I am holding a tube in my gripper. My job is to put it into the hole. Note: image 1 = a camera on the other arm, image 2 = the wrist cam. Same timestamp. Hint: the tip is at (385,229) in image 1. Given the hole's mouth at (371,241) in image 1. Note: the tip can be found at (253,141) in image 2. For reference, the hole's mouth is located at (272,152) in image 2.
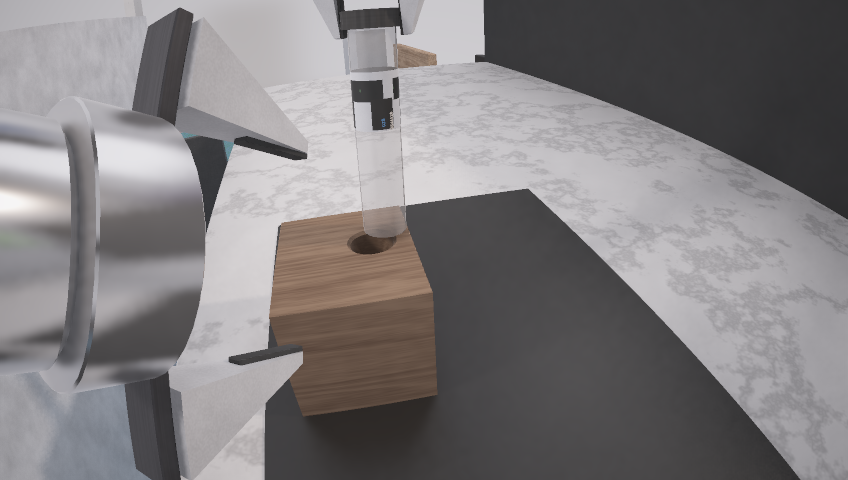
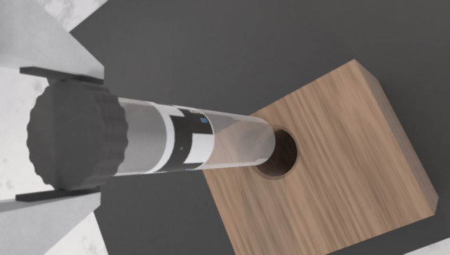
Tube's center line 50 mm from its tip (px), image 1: (379,158)
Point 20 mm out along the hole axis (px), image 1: (368,214)
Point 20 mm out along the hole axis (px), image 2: (259,152)
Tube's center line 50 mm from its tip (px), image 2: (210,139)
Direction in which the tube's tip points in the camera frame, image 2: [0.49, 0.04, 0.87]
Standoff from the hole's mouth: 3.9 mm
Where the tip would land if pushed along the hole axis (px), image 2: (256,141)
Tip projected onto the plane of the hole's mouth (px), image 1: (385,234)
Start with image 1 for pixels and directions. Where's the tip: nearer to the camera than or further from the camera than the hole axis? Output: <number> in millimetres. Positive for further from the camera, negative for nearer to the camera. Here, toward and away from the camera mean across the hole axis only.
7.5
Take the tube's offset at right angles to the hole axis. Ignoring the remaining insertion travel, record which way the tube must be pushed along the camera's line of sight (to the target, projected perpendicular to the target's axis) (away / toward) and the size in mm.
Toward, 7.5 mm
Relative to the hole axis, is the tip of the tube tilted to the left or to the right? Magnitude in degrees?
Left, 1 degree
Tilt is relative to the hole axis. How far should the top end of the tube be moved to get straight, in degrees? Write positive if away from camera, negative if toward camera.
-2°
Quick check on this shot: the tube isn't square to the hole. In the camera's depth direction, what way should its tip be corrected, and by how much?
Away from the camera, 2°
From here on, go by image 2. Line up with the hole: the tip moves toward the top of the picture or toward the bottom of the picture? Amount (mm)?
Down, 6.6 mm
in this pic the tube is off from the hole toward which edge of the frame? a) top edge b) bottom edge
a
